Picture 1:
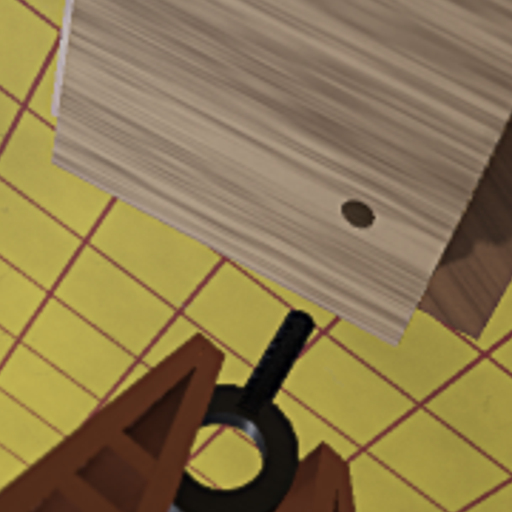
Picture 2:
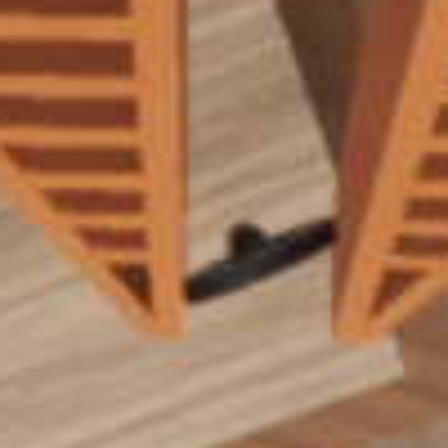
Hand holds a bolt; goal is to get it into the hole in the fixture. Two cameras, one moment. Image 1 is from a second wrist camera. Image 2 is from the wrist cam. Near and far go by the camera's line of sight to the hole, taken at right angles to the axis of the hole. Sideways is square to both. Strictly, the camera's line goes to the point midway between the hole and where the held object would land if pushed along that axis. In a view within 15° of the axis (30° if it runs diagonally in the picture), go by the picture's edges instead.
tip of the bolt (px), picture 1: (301, 320)
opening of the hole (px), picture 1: (358, 214)
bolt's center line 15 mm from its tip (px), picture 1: (247, 411)
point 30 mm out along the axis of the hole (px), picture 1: (256, 375)
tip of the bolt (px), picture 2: (252, 244)
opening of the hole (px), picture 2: (245, 241)
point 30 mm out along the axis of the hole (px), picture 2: (249, 278)
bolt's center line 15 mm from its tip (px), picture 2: (256, 255)
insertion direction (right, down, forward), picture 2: [0.03, -0.31, 0.95]
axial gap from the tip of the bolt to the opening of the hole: 2.15 cm
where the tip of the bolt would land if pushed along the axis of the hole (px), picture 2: (249, 221)
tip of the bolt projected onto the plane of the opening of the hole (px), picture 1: (370, 209)
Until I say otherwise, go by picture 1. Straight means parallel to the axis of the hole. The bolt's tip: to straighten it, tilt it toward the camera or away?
Toward, by 3°.
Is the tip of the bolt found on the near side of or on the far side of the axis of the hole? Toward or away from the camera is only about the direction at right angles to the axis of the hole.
near side
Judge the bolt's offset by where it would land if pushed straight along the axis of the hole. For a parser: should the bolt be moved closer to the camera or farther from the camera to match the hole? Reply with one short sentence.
It should be moved farther from the camera.
